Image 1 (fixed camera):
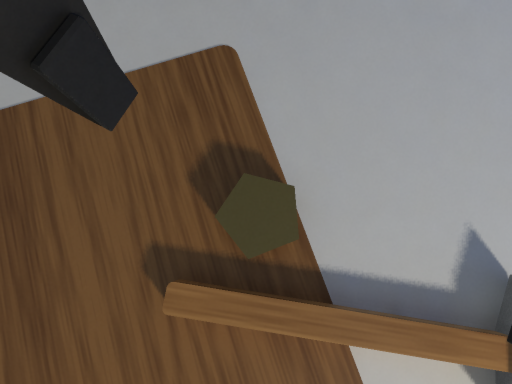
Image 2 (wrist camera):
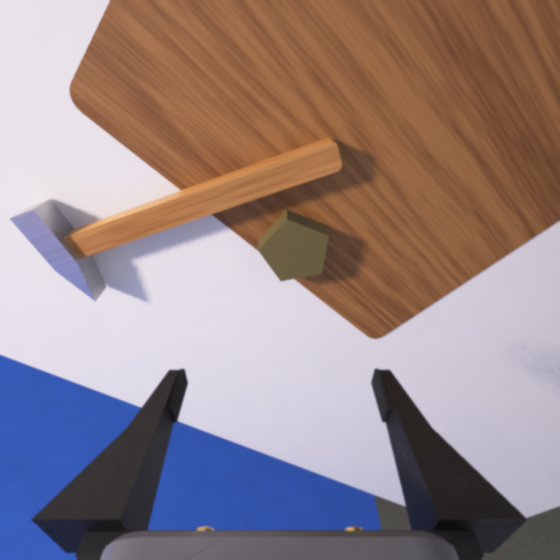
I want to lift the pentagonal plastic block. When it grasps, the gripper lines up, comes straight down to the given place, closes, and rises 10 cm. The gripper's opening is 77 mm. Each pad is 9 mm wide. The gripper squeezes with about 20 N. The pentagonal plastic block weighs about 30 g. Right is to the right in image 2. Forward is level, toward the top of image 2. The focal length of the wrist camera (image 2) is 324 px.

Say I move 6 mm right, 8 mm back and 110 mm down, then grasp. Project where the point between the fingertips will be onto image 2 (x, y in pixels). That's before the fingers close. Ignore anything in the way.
(288, 258)

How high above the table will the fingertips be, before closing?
29 mm

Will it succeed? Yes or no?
No
